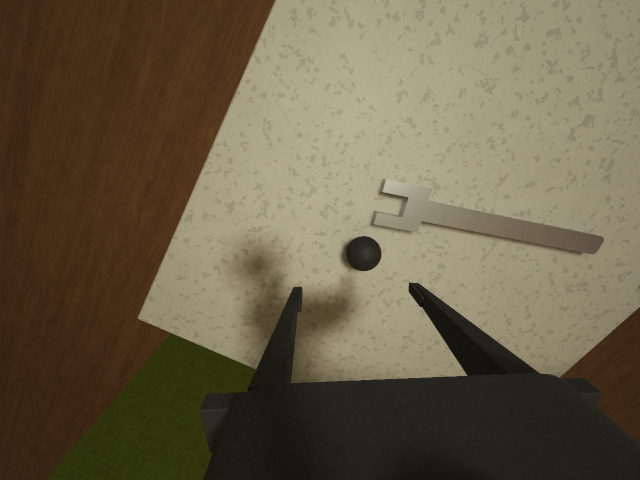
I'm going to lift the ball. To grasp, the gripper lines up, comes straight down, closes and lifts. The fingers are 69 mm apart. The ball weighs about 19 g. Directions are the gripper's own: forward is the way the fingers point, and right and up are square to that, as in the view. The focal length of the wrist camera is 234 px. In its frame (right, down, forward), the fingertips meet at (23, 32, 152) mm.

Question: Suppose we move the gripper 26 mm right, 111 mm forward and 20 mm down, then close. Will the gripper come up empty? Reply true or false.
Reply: false

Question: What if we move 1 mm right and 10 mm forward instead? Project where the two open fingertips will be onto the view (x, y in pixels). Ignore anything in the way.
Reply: (304, 282) and (403, 279)

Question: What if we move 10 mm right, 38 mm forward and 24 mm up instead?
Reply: (315, 238) and (404, 235)

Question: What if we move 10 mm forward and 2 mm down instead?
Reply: (303, 286) and (402, 282)

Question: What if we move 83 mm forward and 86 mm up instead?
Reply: (302, 155) and (380, 153)

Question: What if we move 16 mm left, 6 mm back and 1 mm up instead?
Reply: (276, 294) and (387, 290)

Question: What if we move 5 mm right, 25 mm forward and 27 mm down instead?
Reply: (312, 305) and (399, 301)
